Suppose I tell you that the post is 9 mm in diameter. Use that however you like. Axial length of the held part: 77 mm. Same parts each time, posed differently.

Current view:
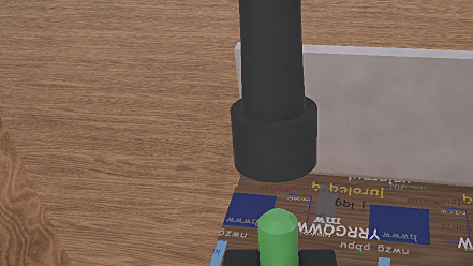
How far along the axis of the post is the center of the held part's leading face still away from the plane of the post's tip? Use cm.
1.4 cm

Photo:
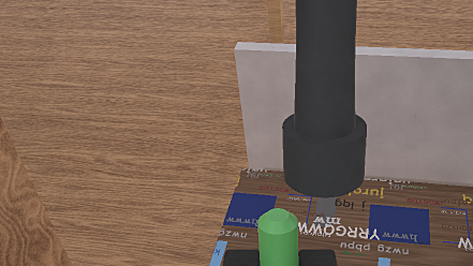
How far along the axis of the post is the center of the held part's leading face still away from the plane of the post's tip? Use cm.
0.9 cm

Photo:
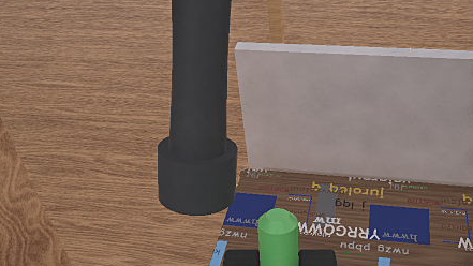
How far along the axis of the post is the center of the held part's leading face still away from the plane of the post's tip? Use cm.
0.2 cm

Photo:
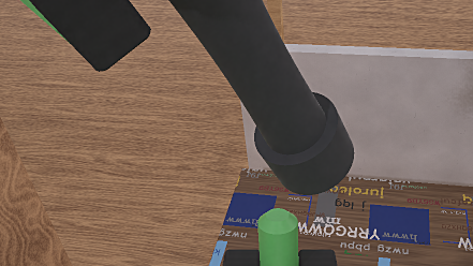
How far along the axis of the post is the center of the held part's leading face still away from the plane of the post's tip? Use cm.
1.3 cm

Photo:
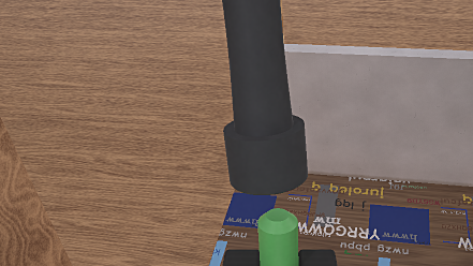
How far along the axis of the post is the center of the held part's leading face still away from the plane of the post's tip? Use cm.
0.7 cm

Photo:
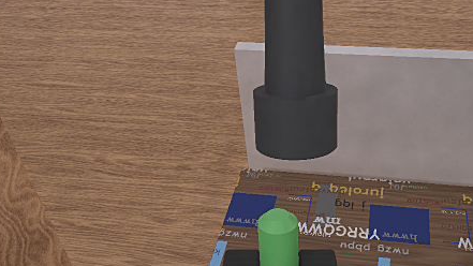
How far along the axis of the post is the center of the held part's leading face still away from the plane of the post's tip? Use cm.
1.5 cm

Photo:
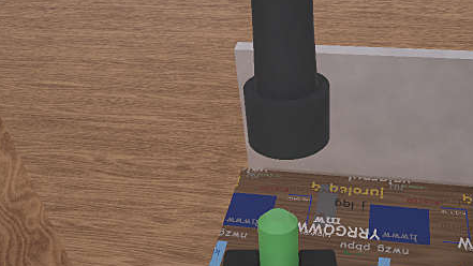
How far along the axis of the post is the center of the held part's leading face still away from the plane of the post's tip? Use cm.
1.7 cm

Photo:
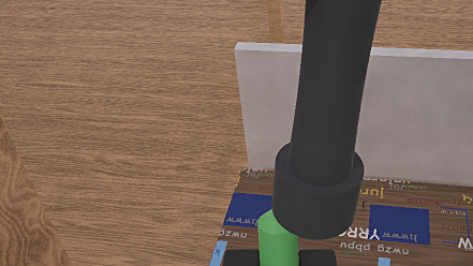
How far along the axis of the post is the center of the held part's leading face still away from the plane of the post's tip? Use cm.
0.5 cm
